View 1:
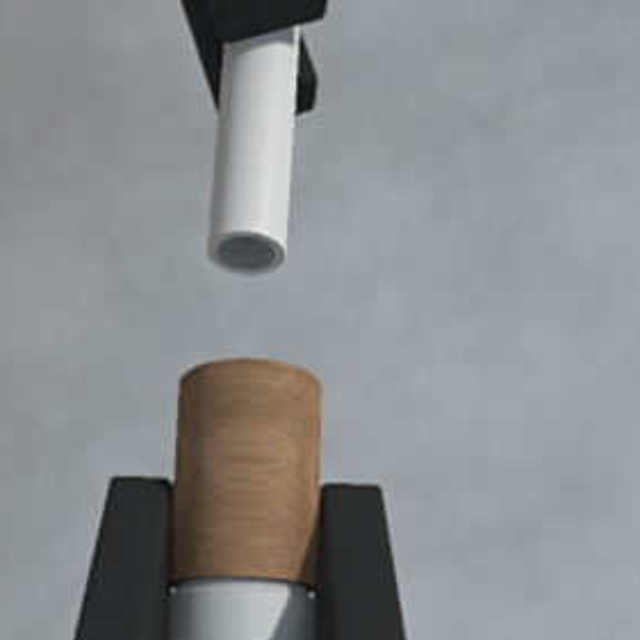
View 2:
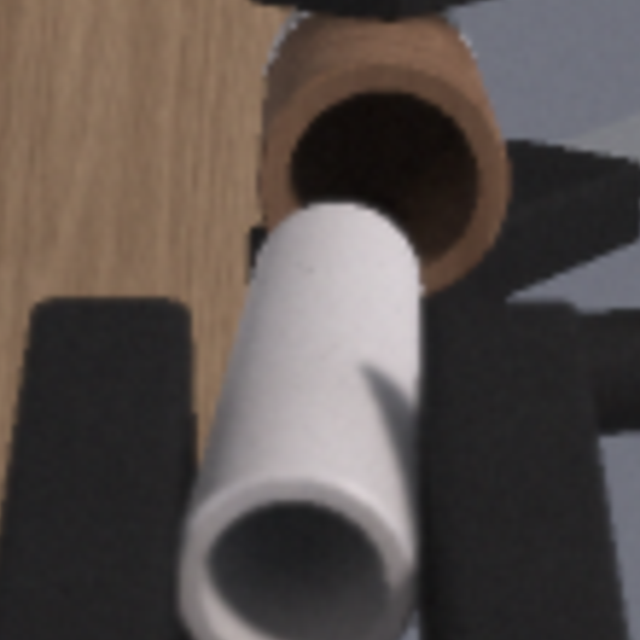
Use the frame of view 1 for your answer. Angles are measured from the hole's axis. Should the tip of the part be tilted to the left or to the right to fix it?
The tip should be tilted to the right.
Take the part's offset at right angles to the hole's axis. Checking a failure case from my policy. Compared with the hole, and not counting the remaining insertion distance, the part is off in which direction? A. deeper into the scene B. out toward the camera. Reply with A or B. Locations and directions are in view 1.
A
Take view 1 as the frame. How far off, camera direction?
3.8 mm too far from the camera.
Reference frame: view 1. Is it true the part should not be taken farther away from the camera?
Yes
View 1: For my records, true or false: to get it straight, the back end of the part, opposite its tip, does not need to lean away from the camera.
True
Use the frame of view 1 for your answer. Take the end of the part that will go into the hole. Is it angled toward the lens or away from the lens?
Toward the lens
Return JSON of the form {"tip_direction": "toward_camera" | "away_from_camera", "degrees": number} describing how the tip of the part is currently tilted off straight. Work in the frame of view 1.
{"tip_direction": "toward_camera", "degrees": 3}
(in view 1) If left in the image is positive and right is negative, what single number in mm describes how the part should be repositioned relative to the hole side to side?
-1.3 mm
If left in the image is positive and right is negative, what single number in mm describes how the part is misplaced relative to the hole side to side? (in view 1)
+1.3 mm
